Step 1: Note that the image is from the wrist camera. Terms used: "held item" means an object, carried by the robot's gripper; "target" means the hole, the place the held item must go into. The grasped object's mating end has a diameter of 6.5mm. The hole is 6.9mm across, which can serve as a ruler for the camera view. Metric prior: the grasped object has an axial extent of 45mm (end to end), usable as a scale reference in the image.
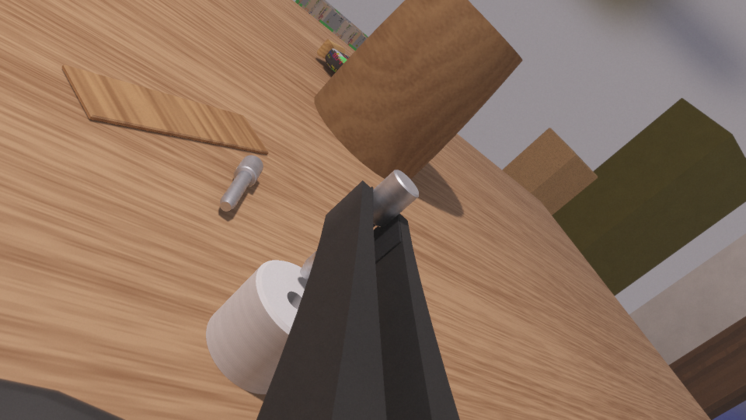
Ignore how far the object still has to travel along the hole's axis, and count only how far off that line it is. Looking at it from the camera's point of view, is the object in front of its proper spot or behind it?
behind
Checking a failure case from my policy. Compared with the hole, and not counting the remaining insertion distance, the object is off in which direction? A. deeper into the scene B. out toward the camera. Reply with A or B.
A
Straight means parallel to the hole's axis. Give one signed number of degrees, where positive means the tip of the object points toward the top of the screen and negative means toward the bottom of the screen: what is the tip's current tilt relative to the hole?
2.0
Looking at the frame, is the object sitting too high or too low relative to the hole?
Too high
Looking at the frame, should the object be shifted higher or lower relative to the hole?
Lower
